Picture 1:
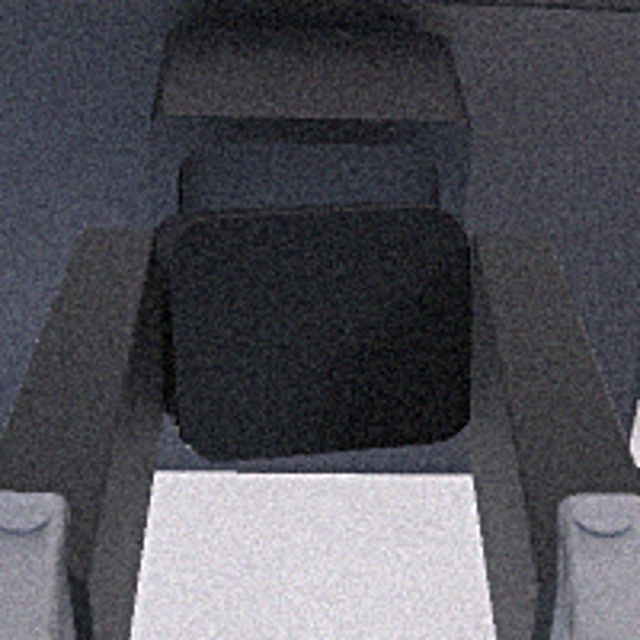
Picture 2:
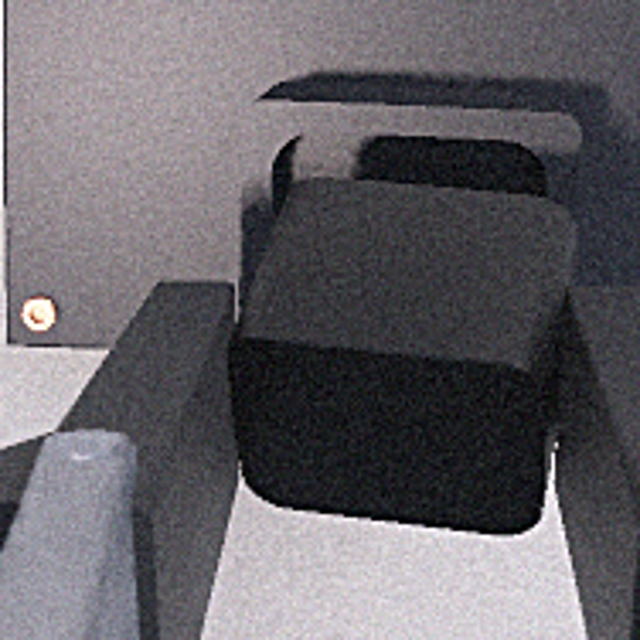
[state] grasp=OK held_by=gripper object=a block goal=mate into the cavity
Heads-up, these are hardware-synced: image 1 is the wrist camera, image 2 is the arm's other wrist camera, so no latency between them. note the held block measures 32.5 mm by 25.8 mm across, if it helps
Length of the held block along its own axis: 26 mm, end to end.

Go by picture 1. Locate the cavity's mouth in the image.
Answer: [307, 235]

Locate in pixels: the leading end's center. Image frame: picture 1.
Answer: [283, 311]

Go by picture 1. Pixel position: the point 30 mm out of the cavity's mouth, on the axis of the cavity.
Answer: [311, 372]

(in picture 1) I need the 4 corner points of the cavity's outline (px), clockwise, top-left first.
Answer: [177, 141], [444, 147], [427, 322], [180, 318]

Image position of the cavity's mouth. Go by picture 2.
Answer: [406, 246]

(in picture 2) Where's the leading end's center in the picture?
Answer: [432, 275]

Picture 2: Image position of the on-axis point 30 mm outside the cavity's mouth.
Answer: [401, 299]

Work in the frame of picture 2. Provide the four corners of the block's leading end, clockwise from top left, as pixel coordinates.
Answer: [282, 172], [579, 198], [572, 372], [303, 343]

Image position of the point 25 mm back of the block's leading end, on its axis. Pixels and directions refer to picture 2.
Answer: [387, 435]

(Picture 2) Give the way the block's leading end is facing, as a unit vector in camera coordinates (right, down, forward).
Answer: [0.22, -0.72, 0.66]

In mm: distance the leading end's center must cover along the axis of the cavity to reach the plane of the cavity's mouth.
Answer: 17.6 mm

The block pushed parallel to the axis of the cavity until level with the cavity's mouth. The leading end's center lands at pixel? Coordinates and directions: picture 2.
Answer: [433, 245]

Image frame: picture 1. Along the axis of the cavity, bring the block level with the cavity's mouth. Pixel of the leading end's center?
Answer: [282, 236]

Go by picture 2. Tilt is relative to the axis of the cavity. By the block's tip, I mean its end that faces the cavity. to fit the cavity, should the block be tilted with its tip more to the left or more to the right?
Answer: left

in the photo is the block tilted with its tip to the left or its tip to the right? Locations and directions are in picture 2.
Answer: right

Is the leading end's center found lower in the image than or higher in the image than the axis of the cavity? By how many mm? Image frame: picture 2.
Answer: Higher, 0.1 mm

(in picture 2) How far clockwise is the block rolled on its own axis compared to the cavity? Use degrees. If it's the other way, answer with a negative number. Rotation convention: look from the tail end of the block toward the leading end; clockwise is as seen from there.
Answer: -2

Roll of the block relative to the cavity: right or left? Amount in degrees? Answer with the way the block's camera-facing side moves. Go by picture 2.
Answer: Left, 2°

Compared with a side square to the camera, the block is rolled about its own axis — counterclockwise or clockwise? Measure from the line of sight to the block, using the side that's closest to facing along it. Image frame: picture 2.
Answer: Counterclockwise

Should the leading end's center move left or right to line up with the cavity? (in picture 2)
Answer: Left

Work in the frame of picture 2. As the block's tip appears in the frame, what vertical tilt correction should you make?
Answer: Tip tilted down

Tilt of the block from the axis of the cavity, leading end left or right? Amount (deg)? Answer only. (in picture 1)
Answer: Left, 10°

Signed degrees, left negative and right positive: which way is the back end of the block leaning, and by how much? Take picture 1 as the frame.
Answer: +10°
